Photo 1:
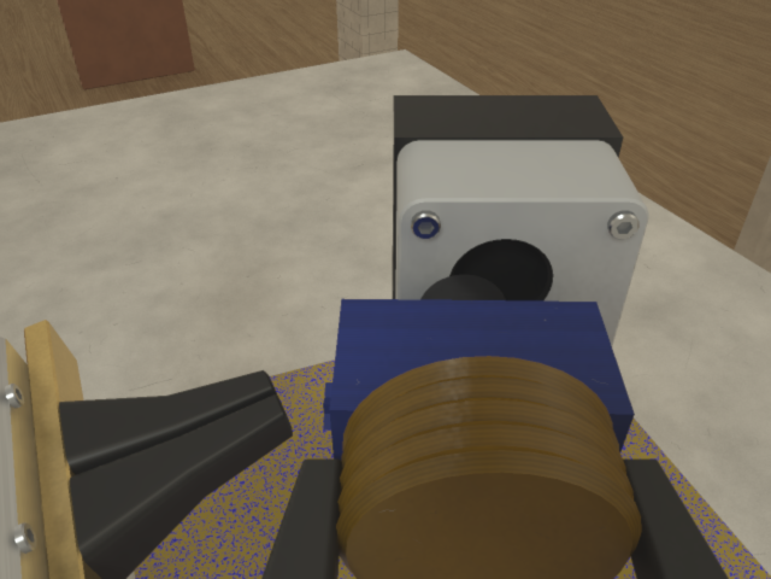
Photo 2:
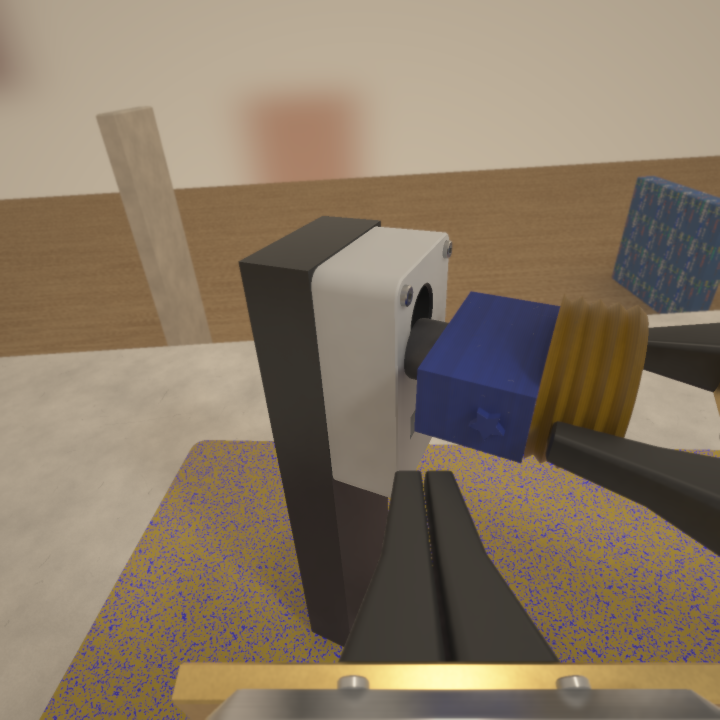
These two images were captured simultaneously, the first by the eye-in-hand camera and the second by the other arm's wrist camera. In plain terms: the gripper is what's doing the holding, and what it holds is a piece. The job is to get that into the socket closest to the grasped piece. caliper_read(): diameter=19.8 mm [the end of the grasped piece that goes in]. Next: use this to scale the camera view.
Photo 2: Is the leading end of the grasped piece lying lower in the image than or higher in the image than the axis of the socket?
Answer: lower
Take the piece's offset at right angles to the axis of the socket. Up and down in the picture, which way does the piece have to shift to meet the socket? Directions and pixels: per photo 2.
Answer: Up
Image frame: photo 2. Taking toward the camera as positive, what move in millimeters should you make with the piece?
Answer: -3.6 mm
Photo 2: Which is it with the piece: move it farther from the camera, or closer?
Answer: Move it farther from the camera, 3.6 mm.
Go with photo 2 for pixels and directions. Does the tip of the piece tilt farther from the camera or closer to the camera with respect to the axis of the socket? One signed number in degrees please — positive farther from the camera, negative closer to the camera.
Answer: 0.1
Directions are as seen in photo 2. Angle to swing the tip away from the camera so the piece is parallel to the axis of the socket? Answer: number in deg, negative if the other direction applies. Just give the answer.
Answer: -0.1
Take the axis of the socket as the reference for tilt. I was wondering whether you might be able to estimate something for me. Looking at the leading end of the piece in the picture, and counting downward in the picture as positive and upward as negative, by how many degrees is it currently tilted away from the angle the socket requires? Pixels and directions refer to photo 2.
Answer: -1.9°
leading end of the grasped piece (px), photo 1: (461,307)
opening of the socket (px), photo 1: (500,282)
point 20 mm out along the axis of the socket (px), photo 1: (514,344)
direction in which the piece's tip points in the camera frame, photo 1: [0.02, -0.65, 0.76]
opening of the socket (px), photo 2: (422,318)
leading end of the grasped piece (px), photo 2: (414,347)
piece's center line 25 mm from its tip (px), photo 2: (493,365)
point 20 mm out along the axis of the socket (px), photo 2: (484,328)
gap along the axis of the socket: 0.5 mm
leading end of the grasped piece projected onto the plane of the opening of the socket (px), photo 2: (413,347)
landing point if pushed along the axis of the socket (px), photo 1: (461,305)
